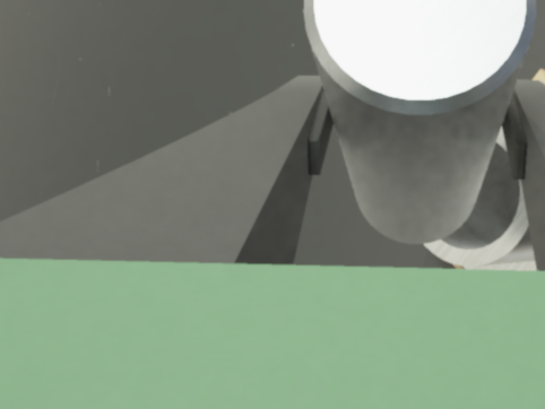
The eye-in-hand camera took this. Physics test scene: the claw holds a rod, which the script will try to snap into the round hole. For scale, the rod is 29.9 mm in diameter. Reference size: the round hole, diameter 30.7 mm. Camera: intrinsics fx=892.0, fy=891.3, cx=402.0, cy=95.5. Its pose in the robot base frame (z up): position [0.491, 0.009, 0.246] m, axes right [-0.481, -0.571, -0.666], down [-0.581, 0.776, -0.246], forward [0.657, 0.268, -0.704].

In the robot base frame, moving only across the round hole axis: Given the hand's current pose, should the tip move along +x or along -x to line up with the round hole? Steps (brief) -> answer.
Move down in the image ≈ 1.1 mm, along [-0.61, 0.78, -0.13]
Move farther from the camera ≈ -0.1 mm, along [0.76, 0.63, 0.17]
x: 1.1 × -0.61 + -0.1 × 0.76 = -0.7 mm
Final answer: -x

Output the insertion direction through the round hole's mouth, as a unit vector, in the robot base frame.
[0.21, 0.00, -0.98]

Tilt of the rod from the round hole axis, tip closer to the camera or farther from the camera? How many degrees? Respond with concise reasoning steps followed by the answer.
Tip at (416, 183)
50 mm back along its center line: (417, 125)
If it were straight, that would be at (279, 174)
The difference has a component of 108.0 px closer to the camera
At about 4.19 px/mm, that's 108.0 / 4.19 = 25.8 mm
Its rear end leans asin(25.8 / 50) = 31° that way, so its tip points farther from the camera
Final answer: farther, 31°

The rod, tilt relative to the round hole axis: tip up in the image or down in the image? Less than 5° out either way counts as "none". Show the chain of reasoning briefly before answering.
Tip at (416, 183)
50 mm back along its center line: (417, 125)
If it were straight, that would be at (279, 174)
The difference has a component of 56.0 px up in the image
At about 5.23 px/mm, that's 56.0 / 5.23 = 10.7 mm
Its rear end leans asin(10.7 / 50) = 12° that way, so its tip points down in the image
Final answer: down

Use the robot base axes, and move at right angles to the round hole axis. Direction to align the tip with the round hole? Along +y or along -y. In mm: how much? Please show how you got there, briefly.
Move down in the image ≈ 1.1 mm, along [-0.61, 0.78, -0.13]
Move farther from the camera ≈ -0.1 mm, along [0.76, 0.63, 0.17]
y: 1.1 × 0.78 + -0.1 × 0.63 = 0.8 mm
Final answer: +y, 0.8 mm

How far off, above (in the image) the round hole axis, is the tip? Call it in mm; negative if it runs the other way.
+1.1

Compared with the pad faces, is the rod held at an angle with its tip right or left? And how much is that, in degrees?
0°

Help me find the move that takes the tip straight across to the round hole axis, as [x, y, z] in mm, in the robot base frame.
[-0.8, 0.8, -0.2]
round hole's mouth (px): (467, 190)
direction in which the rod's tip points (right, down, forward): [0.01, 0.31, 0.95]
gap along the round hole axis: 25.3 mm
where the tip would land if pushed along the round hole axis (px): (467, 186)
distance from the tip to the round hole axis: 1.1 mm
